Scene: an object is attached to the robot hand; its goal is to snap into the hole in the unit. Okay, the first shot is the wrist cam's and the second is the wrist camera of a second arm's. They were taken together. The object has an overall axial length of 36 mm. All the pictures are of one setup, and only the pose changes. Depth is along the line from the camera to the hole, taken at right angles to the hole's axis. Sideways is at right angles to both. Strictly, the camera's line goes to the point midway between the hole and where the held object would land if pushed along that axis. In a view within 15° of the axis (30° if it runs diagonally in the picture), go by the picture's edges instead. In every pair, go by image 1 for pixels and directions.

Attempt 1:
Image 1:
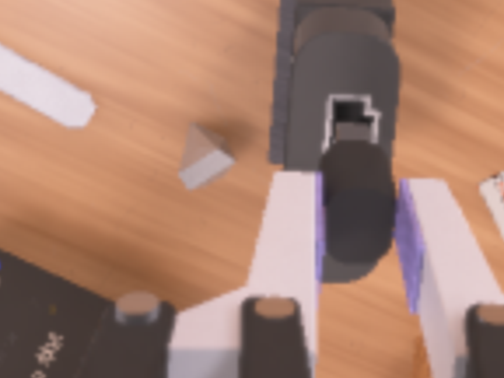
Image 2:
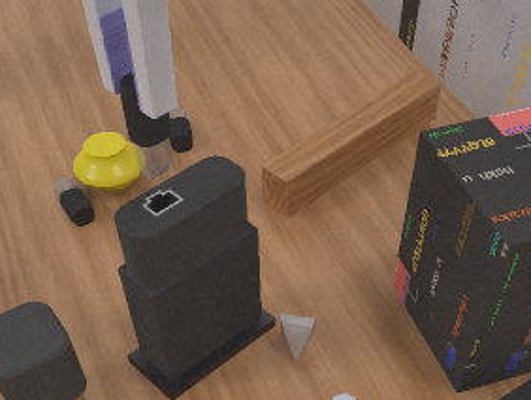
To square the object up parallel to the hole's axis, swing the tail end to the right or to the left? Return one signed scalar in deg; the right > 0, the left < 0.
0
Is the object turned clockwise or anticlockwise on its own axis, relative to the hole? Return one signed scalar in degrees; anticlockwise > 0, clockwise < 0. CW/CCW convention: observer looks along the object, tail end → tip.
0
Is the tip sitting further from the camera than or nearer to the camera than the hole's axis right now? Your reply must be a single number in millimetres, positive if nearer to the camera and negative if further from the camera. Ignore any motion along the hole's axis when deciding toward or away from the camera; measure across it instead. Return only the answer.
0.0
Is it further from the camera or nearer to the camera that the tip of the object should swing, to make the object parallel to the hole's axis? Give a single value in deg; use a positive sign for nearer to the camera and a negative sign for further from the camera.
0
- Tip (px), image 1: (349, 149)

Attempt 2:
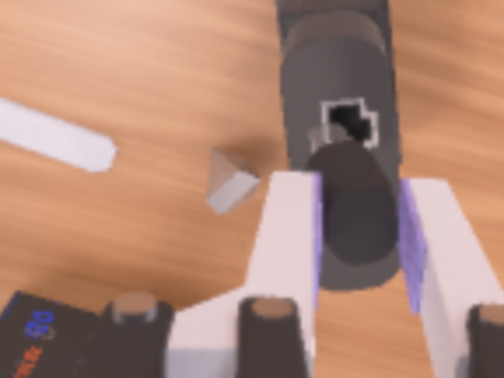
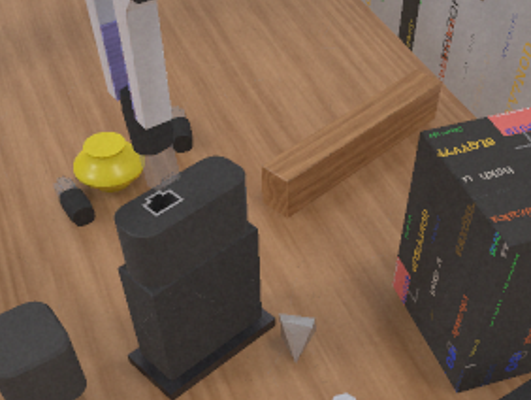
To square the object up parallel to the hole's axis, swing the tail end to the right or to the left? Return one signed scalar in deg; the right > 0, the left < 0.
-9
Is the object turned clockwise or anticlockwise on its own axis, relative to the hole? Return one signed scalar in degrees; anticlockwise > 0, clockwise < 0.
2
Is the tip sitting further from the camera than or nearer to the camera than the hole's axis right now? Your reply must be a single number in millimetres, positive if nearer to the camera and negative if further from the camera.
-0.2
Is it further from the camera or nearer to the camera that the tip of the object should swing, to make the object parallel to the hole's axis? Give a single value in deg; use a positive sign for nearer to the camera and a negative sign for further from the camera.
0
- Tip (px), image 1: (328, 152)

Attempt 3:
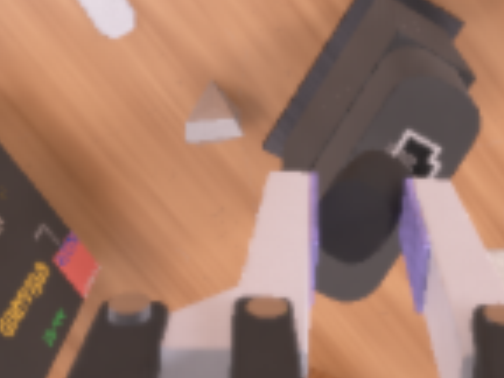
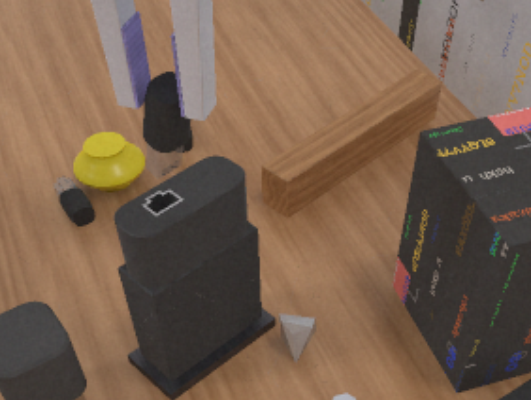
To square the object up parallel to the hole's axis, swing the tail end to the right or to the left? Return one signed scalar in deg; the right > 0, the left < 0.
12
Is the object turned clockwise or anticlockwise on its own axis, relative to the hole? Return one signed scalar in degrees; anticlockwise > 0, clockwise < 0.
2
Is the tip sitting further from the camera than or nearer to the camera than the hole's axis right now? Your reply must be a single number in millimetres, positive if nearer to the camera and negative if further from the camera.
8.4
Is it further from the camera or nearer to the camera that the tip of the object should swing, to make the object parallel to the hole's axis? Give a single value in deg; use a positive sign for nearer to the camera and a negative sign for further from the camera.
13
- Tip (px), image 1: (389, 173)

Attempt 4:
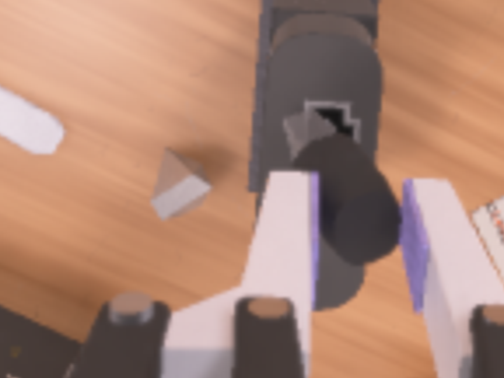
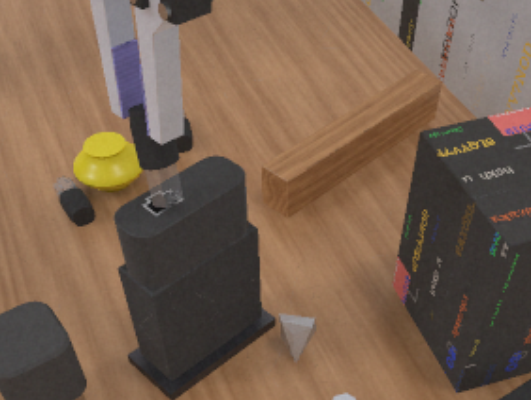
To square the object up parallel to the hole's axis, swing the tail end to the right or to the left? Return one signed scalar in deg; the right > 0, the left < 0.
-17
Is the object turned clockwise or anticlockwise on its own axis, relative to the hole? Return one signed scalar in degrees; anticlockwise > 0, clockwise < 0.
18
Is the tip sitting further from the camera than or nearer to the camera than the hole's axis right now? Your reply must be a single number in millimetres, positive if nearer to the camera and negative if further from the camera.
0.5
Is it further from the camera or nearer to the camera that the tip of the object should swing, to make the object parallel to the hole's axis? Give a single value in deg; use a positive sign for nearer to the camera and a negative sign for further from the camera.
-10
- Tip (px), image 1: (303, 138)

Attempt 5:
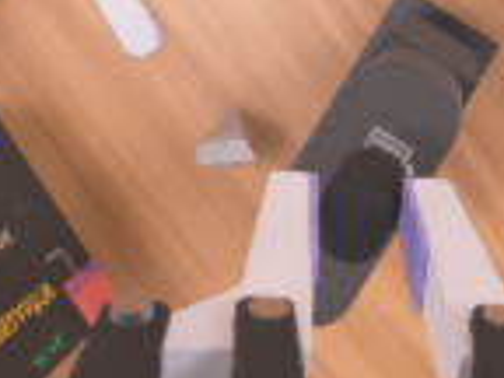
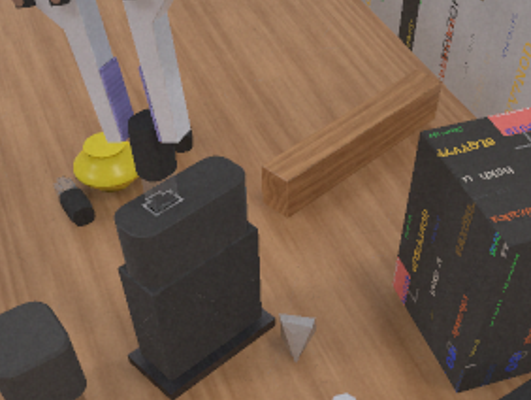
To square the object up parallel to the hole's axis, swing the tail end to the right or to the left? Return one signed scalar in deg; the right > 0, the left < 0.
0
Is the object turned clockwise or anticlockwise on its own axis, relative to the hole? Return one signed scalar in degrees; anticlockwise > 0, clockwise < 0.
2
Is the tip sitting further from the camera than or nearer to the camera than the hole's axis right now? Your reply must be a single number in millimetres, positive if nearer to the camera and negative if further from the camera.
0.0
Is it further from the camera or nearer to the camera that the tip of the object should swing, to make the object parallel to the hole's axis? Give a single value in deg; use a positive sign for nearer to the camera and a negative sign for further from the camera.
0
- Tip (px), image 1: (376, 166)
